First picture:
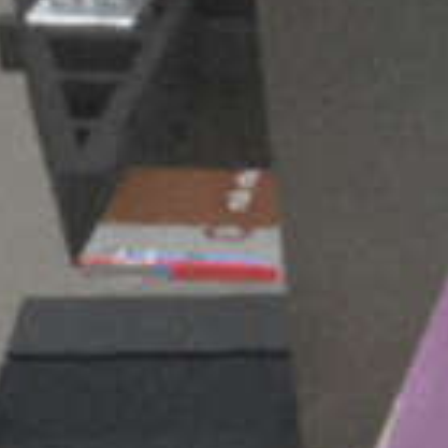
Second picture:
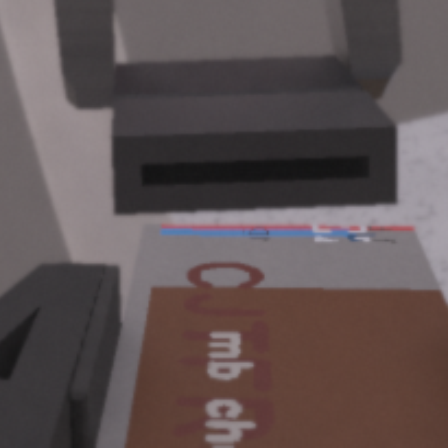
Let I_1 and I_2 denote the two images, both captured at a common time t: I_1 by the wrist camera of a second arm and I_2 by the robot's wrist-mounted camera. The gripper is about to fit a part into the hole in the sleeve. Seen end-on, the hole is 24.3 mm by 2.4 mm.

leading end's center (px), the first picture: (178, 272)
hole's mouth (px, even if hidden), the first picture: (167, 331)
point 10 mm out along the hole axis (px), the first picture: (173, 293)
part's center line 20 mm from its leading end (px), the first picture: (205, 210)
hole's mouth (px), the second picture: (255, 171)
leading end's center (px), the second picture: (276, 235)
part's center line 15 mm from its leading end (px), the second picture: (286, 323)
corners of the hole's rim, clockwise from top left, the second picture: (141, 164), (368, 155), (369, 177), (141, 186)
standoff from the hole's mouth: 16.1 mm
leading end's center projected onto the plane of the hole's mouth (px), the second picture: (253, 171)
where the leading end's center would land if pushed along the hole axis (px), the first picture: (168, 331)
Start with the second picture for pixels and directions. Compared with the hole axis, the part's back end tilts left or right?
left
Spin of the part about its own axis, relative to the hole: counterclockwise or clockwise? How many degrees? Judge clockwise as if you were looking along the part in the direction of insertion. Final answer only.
0°
